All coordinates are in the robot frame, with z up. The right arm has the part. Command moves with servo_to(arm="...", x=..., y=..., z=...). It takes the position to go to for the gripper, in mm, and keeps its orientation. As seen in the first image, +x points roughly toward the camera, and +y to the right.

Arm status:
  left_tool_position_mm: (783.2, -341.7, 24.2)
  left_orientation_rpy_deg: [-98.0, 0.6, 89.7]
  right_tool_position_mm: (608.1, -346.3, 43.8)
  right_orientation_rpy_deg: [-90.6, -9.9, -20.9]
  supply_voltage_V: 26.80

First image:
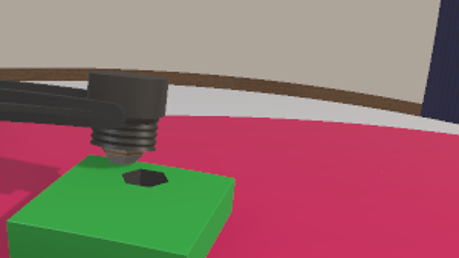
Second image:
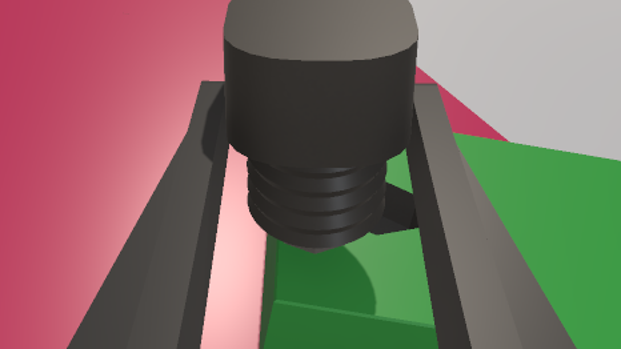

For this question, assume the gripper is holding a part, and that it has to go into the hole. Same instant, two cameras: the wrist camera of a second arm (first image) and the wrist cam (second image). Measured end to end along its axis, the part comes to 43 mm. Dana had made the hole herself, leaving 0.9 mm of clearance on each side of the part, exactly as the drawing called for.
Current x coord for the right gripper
608.1 mm
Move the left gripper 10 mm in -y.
servo_to(arm="left", x=783.2, y=-351.7, z=24.2)
